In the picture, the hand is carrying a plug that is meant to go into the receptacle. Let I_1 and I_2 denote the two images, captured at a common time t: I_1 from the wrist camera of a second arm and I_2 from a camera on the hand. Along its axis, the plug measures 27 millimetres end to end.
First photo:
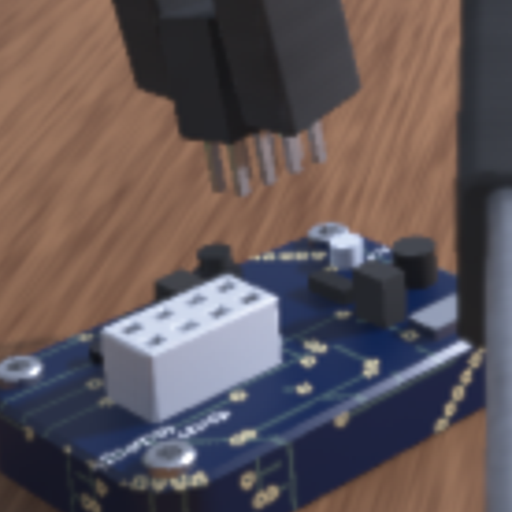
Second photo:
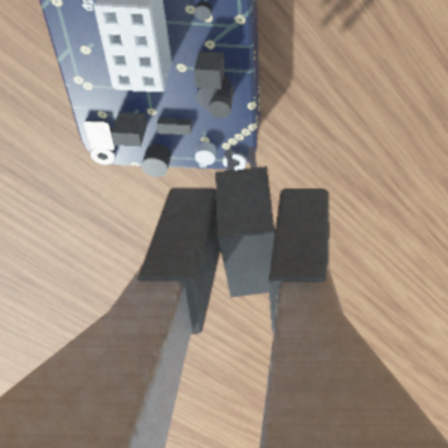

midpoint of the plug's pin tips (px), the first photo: (270, 176)
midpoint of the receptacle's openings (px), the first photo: (189, 312)
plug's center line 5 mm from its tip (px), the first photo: (264, 143)
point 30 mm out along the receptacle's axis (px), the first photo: (170, 94)
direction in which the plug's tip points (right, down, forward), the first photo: [0.16, 0.98, 0.14]
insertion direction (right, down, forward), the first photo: [0.04, 0.97, 0.26]
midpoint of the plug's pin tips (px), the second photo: (243, 173)
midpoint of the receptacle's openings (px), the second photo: (130, 51)
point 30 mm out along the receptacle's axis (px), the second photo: (92, 156)
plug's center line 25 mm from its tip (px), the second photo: (250, 259)
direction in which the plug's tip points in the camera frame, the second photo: [-0.16, -0.73, 0.67]
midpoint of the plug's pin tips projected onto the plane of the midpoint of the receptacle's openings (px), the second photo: (244, 165)
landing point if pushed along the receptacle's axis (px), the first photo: (271, 192)
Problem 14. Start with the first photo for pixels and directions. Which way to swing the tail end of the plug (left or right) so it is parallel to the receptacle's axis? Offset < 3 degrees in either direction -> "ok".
right
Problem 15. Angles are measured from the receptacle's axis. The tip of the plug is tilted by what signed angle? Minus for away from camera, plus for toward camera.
+7°
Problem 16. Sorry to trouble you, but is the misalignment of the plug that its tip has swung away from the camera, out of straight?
No
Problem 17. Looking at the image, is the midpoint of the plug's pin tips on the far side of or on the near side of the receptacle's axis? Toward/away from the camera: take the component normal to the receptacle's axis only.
far side
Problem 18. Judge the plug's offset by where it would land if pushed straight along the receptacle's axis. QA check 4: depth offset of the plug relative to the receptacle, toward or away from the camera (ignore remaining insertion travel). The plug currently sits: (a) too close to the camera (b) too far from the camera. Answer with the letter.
b
